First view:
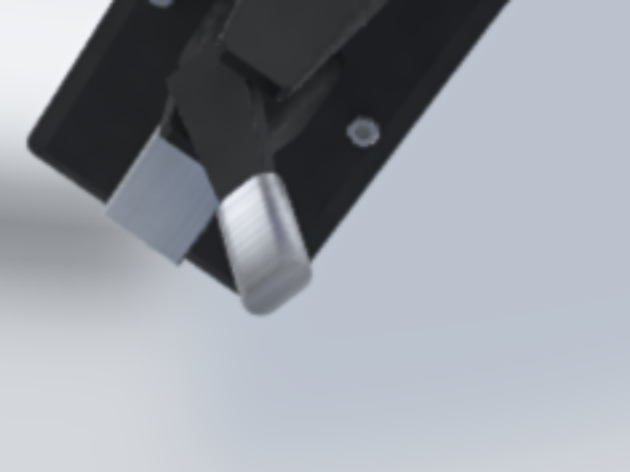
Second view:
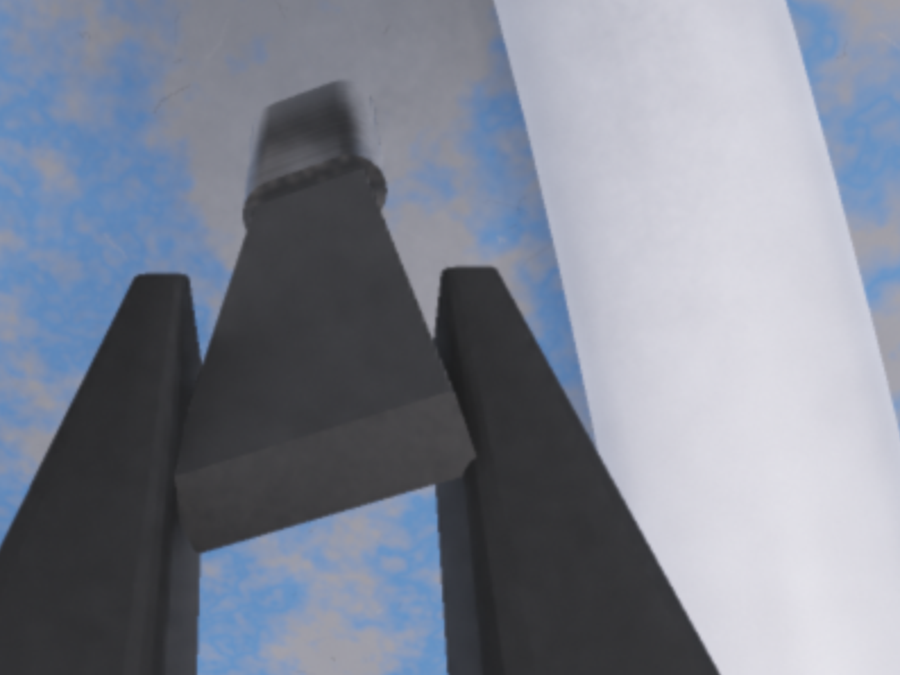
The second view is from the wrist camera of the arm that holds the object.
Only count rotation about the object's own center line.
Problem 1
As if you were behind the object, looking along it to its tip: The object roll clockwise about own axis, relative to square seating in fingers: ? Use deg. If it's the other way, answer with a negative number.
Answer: -19

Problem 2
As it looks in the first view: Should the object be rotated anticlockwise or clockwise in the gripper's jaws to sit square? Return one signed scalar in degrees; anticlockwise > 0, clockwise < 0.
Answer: +19

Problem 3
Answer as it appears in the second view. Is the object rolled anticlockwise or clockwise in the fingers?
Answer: anticlockwise

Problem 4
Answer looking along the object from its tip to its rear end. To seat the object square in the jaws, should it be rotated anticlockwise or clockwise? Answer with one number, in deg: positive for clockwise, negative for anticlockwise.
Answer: -19
